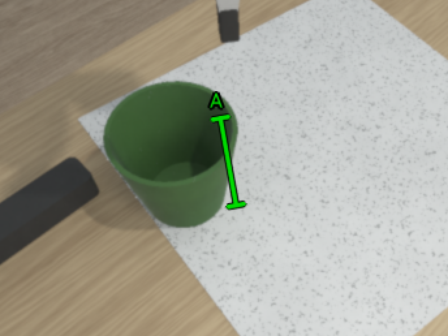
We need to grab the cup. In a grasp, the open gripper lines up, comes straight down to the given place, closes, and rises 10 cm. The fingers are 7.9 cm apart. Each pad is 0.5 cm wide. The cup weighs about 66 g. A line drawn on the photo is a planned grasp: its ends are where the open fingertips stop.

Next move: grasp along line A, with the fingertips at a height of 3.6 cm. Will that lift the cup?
No.
